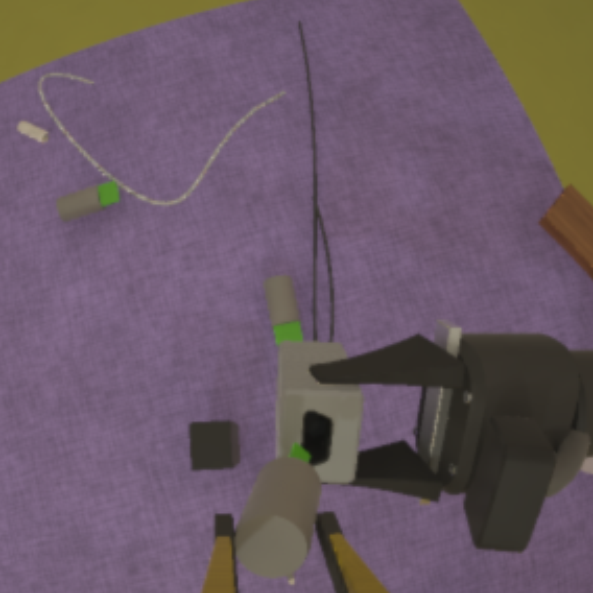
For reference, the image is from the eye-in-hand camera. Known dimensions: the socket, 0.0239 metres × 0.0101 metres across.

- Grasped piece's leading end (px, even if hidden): (294, 468)
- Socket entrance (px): (316, 440)
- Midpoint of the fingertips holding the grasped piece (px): (274, 522)
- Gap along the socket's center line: 11.9 mm
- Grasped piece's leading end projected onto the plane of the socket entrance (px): (293, 453)
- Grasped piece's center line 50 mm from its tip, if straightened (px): (299, 551)
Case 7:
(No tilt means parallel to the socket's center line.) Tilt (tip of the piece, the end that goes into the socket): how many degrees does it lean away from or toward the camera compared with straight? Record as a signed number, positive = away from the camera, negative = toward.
5°
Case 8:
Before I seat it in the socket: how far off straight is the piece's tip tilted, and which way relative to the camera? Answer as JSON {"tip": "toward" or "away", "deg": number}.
{"tip": "away", "deg": 5}
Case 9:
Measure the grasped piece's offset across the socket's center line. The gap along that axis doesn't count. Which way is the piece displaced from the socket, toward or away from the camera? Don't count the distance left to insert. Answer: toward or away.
away
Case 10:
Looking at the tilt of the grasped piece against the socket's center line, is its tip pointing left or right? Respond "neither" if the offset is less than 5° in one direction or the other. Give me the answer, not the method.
Right
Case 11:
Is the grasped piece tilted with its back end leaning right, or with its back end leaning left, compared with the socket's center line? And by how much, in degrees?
Left, 9°
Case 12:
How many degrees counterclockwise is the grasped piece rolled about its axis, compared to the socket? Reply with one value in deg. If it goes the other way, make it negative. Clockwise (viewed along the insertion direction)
-16
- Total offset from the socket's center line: 10.8 mm
